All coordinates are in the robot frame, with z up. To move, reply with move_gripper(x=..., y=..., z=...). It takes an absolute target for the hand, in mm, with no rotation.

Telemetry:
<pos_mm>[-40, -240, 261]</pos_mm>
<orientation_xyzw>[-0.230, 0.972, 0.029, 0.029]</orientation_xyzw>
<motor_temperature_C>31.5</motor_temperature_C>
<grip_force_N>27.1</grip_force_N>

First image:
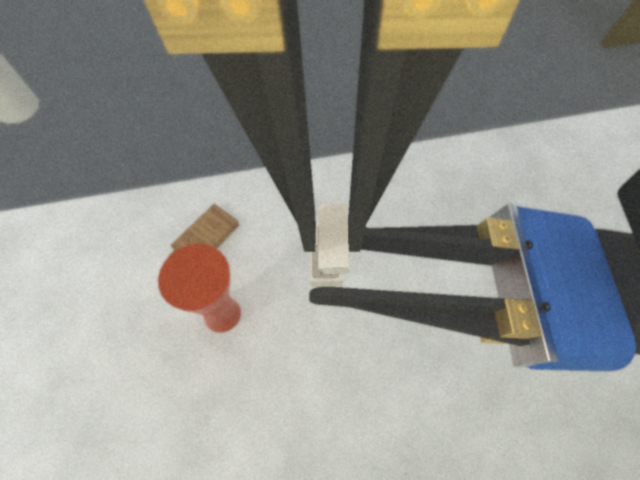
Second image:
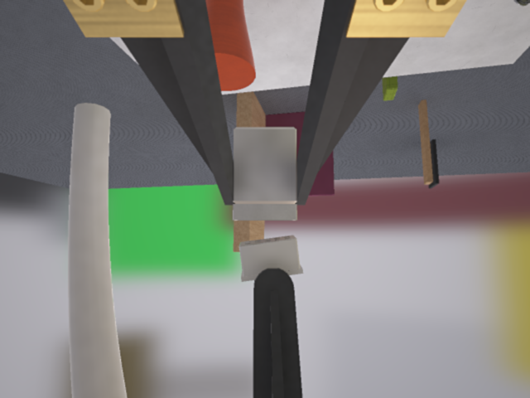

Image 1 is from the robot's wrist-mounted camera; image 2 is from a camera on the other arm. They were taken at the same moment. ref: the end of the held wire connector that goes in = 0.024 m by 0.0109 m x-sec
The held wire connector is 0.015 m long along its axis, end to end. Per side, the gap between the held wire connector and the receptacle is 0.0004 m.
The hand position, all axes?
[-40, -240, 261]
